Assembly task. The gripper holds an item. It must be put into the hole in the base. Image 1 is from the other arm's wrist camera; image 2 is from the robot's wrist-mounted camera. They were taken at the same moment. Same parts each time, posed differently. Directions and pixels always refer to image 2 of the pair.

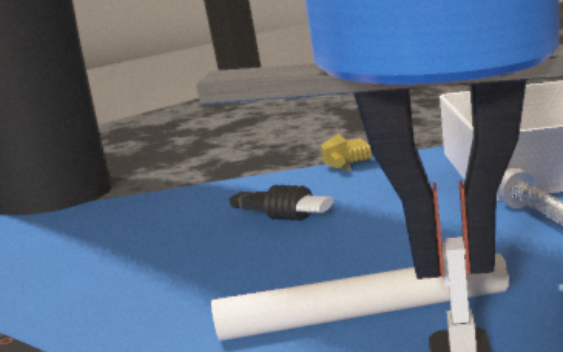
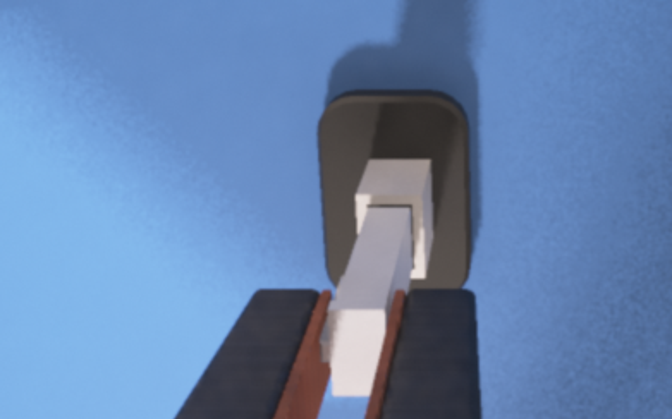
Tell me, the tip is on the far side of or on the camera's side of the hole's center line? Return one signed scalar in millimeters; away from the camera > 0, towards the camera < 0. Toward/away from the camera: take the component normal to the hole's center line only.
0.0
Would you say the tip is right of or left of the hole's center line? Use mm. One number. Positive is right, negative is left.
0.0
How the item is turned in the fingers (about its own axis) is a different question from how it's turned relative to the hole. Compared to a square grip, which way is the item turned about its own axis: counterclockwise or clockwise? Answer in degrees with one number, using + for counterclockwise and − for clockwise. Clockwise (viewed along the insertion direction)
0
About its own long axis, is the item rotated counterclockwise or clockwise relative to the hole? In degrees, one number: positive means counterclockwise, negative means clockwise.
0

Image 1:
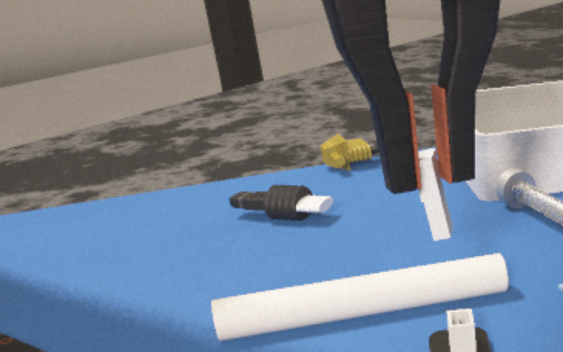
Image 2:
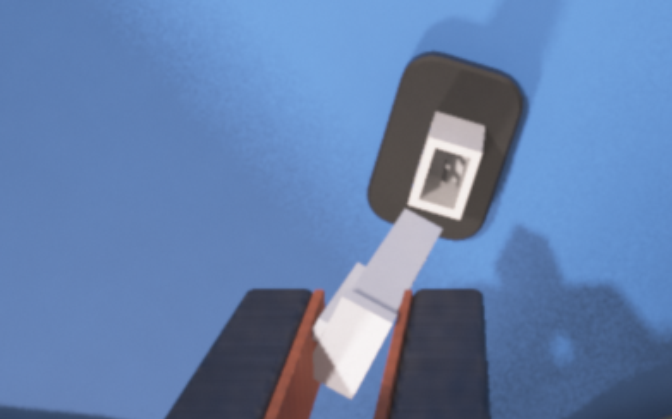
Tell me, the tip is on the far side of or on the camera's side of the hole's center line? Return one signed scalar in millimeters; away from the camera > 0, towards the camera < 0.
-3.0
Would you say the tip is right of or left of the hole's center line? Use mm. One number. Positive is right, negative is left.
-2.9
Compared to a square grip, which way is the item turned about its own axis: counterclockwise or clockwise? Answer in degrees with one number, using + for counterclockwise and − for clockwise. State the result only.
-27
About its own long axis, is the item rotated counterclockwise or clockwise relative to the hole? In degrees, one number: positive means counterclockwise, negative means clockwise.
-9
